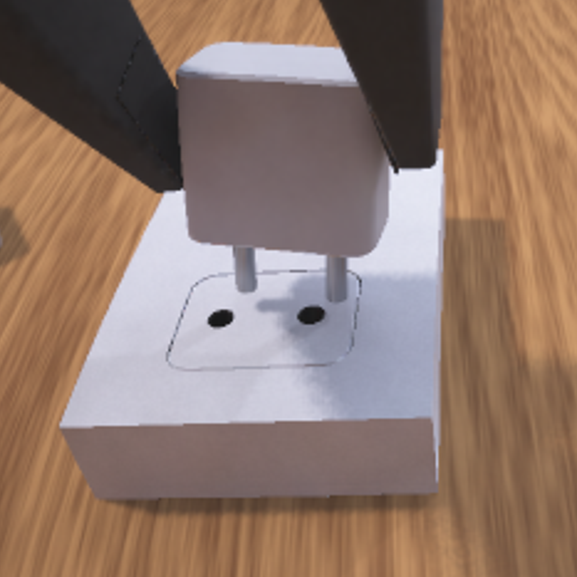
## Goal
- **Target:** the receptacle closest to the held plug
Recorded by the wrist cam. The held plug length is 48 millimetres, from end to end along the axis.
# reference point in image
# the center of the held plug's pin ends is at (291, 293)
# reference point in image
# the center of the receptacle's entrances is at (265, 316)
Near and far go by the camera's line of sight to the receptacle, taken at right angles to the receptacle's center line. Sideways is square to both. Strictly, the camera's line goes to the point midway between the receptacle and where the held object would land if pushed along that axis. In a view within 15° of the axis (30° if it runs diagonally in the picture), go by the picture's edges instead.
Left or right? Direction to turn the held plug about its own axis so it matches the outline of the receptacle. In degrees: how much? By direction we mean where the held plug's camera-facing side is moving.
right, 7°

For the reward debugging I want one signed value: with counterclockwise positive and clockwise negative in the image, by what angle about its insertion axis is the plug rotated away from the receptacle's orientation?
-7°

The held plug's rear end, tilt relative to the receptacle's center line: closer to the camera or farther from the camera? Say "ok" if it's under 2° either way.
farther

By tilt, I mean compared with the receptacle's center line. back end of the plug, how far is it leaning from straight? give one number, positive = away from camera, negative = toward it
+4°

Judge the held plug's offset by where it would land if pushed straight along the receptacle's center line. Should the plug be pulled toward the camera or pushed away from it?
pulled

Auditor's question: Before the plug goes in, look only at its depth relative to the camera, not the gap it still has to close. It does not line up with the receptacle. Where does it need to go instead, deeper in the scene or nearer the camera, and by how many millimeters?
Nearer the camera, 1.4 mm

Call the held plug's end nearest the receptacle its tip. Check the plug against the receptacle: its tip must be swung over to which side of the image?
Right

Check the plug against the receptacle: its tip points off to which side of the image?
Left

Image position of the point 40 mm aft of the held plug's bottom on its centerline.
(286, 103)

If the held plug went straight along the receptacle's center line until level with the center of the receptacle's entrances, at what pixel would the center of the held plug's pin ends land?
(293, 305)

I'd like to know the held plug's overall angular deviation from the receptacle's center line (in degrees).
7°
